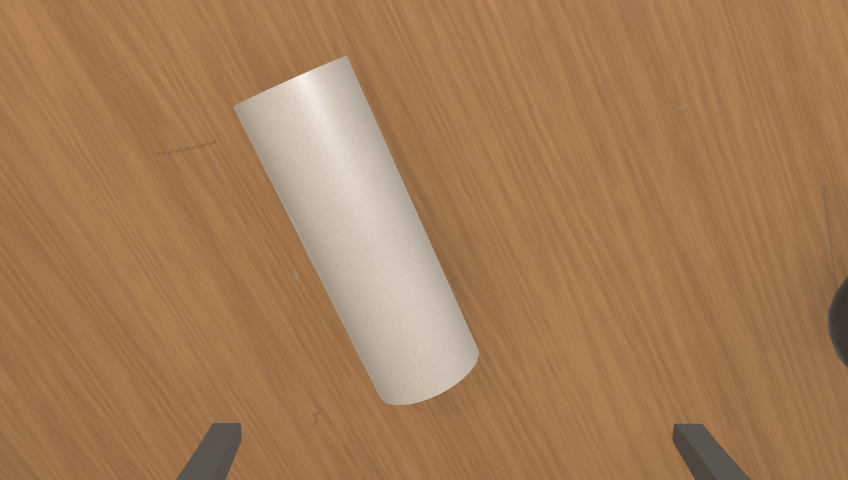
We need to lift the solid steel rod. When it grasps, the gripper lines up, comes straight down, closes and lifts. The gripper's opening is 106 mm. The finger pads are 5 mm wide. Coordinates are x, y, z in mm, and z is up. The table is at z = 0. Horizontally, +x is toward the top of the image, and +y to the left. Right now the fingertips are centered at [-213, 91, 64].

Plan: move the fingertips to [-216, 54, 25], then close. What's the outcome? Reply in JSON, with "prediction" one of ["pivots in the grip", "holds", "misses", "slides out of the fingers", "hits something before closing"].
{"prediction": "hits something before closing"}
